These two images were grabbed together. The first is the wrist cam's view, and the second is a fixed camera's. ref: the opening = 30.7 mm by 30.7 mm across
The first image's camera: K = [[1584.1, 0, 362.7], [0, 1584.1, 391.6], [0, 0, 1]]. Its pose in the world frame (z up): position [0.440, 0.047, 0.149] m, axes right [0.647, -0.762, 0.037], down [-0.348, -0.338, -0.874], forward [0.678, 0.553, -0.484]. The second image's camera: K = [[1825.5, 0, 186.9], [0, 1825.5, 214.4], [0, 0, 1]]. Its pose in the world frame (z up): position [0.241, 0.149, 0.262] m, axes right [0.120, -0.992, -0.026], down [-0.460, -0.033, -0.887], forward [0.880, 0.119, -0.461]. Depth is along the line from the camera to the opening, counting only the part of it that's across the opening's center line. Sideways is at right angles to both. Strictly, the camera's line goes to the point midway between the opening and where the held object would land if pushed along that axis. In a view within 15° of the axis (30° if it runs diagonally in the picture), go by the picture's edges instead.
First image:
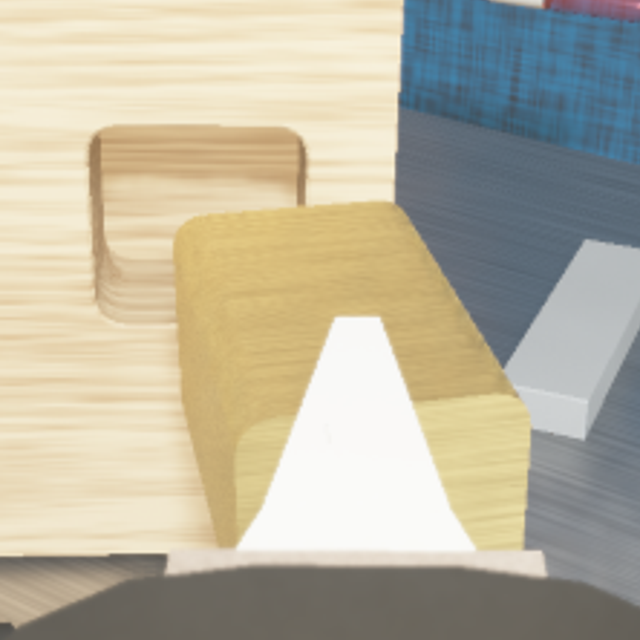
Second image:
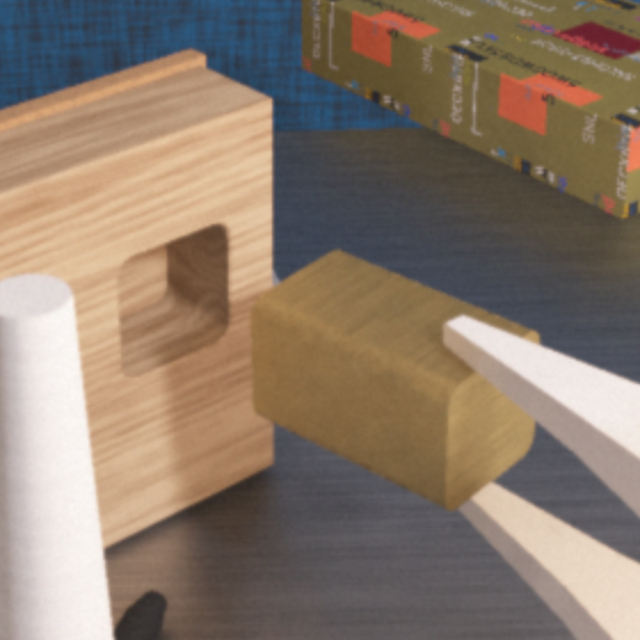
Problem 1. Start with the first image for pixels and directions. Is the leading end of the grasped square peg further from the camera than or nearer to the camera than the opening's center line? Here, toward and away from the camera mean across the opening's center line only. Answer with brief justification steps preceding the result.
The first image: tip at [293, 315], opening at [199, 229]
The second image: tip at [299, 332], opening at [176, 301]
Let g be the gap along the axis, d the offset away from the first image's camera, and s the offset to the right in the first image
s ≈ 12.4 mm
In the first image it looks 10.7 mm out along the axis: 0.39 g + 0.92 d - 0.06 s = 10.7
In the second image it looks 25.9 mm out along the axis: 0.72 g + 0.5 d + 0.48 s = 25.9
Solving: g = 27.0 mm, d = 1.0 mm
=> further
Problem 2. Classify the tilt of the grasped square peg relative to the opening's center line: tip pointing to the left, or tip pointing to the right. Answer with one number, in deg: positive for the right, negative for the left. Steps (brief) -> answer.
Tip at [293, 315]
10 mm back along its center line: [308, 351]
If it were straight, that would be at [297, 350]
The difference has a component of 11.2 px to the right
At about 8.02 px/mm, that's 11.2 / 8.02 = 1.4 mm
Its rear end leans asin(1.4 / 10) = 8° that way, so its tip points to the left
=> -8
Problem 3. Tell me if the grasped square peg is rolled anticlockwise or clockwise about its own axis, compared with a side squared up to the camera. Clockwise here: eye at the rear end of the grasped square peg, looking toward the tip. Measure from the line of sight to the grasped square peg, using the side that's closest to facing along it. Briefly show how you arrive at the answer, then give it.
Across its tip, its midline runs from [177, 326] to [407, 304]
Square to the camera, that would run from [185, 360] to [401, 270]
So it's rolled about 19° clockwise
=> clockwise
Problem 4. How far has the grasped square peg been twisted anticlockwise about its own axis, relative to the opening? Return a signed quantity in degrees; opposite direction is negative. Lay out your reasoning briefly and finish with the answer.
Across its tip, its midline runs from [177, 326] to [407, 304]
Matched to the opening, that would run from [177, 323] to [407, 307]
So it's rolled about 2° anticlockwise
=> +2
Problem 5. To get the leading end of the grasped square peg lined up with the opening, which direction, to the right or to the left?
left
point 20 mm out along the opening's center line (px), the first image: [197, 289]
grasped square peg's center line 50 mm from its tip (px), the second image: [490, 420]
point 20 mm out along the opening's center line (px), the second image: [234, 337]
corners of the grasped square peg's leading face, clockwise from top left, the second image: [250, 300], [344, 244], [344, 361], [253, 421]
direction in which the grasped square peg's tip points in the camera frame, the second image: [-0.72, -0.31, 0.62]
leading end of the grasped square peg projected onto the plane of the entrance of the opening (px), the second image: [220, 285]
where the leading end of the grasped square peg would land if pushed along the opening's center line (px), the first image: [285, 233]
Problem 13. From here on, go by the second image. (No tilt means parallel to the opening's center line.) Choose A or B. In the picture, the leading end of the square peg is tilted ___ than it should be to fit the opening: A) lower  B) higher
A
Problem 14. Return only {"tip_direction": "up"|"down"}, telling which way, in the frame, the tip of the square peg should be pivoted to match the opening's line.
{"tip_direction": "up"}
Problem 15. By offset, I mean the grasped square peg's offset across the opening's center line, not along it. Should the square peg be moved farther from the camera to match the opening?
No
